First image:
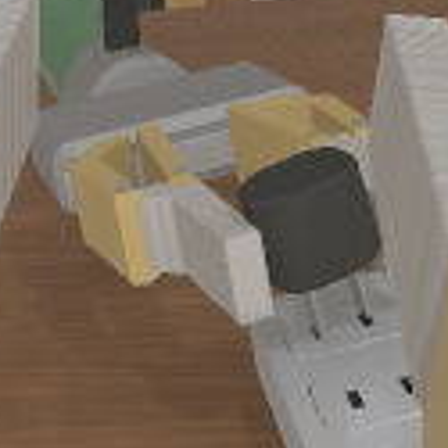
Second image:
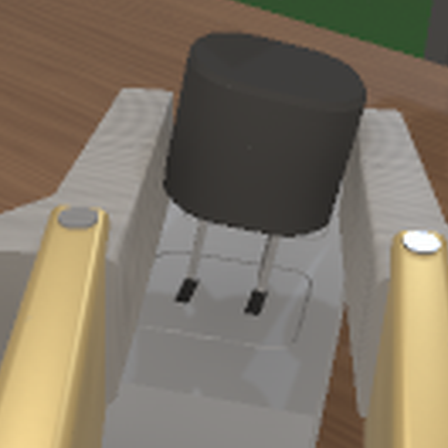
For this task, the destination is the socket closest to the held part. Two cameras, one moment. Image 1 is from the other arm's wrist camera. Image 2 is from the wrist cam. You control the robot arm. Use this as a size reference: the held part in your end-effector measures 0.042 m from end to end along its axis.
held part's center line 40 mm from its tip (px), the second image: [277, 77]
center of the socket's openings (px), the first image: [341, 325]
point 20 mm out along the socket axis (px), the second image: [228, 198]
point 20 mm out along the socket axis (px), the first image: [330, 252]
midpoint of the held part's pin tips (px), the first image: [343, 323]
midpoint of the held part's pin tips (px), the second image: [226, 276]
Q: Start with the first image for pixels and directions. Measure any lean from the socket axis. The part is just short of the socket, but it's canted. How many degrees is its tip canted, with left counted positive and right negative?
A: -8°
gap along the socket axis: 0.2 cm
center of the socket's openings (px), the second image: [221, 296]
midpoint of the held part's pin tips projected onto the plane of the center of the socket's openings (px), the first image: [345, 330]
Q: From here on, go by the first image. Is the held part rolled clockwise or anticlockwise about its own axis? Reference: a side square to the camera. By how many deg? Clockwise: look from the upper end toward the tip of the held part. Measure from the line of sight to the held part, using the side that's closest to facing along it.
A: Hard to tell from this view: probably between 13 deg anticlockwise and 43 deg anticlockwise. I'd look again from closer, or from another side.
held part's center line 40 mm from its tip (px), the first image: [297, 181]
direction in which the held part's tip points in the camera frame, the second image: [-0.26, 0.87, 0.41]
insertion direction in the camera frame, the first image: [0.15, 0.96, 0.22]
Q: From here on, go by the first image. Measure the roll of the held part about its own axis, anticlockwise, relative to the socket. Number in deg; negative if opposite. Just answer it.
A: +10
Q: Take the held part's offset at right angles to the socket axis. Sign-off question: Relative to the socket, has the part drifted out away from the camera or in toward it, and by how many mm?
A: In toward the camera, 3 mm
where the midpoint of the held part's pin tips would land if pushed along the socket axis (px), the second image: [226, 286]
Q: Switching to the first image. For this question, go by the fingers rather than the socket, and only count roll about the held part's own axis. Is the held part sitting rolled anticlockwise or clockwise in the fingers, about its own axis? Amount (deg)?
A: 0 deg
